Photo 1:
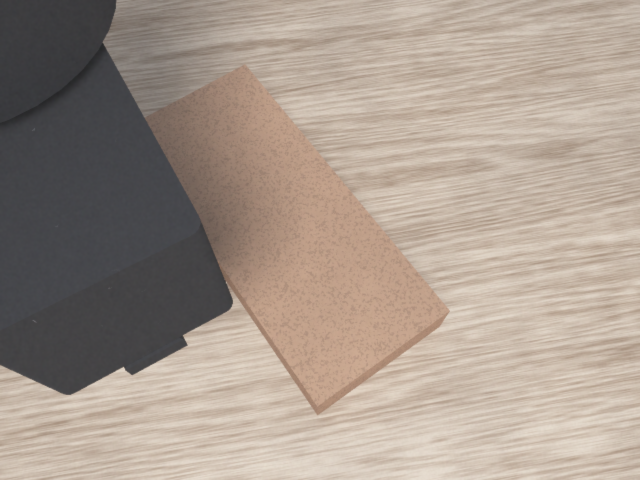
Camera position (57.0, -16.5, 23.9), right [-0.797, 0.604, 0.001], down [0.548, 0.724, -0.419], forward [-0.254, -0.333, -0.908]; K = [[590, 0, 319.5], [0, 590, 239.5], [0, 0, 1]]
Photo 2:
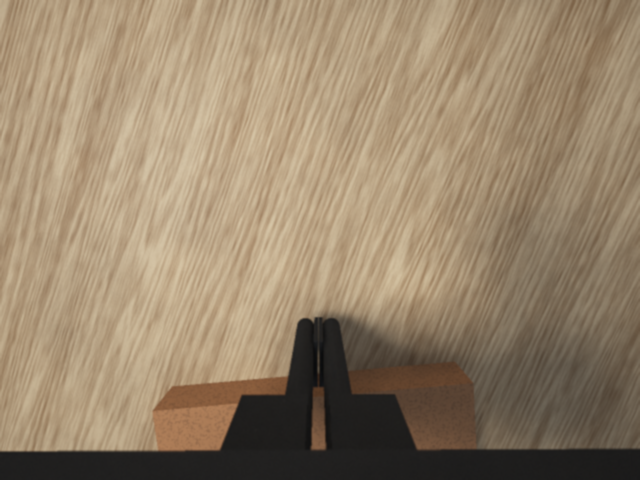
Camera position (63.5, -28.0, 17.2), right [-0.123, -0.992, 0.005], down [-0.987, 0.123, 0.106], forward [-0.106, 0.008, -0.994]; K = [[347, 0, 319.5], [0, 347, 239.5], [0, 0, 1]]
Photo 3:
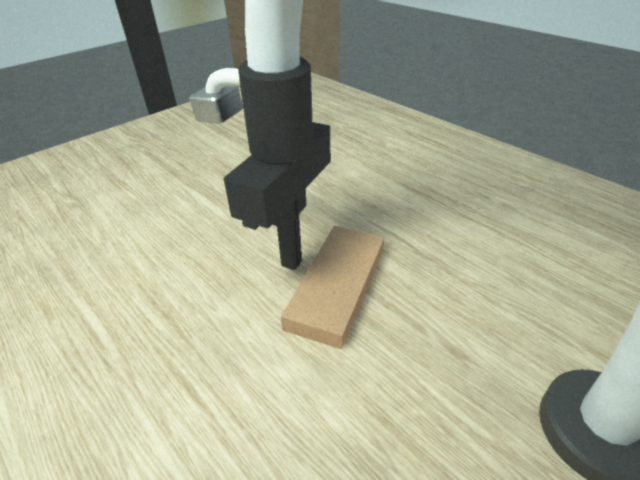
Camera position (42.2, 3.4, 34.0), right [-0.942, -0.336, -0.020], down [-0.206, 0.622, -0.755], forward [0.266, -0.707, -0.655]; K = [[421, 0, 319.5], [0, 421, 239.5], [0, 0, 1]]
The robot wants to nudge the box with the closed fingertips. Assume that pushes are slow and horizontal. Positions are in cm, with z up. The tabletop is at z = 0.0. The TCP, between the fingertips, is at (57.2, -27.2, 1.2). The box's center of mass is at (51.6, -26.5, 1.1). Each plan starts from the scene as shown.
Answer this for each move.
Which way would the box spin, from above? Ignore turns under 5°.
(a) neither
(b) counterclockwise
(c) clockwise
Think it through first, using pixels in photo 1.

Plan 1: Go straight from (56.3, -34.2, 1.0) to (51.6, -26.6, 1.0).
Center of mass: (278, 224)
Path: (95, 159) to (276, 222)
Looking along the push, its line passes 0.1 cm left of the center of mass.
The fingertip meets that side 56° from head-on, so it slides along it, and the force ends up left of the center of mass.
That turns it clockwise.
Answer: c

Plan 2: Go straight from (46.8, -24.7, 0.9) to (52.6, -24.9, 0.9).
Center of mass: (278, 224)
Path: (390, 195) to (281, 264)
Looking along the push, its line passes 1.6 cm left of the center of mass.
Pushing on the left turns it clockwise.
Answer: c

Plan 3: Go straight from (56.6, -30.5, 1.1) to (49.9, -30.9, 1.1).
Center of mass: (278, 224)
Path: (130, 221) to (253, 137)
Looking along the push, its line passes 4.3 cm left of the center of mass.
Pushing on the left turns it clockwise.
Answer: c

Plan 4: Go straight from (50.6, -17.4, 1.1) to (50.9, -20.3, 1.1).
Center of mass: (278, 224)
Path: (437, 377) to (383, 325)
The line of the push goes through the center of mass.
That leaves almost no lever to turn it.
Answer: a

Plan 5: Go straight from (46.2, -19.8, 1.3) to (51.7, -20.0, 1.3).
Center of mass: (278, 224)
Path: (478, 267) to (373, 341)
Looking along the push, its line passes 6.5 cm left of the center of mass.
Pushing on the left turns it clockwise.
Answer: c
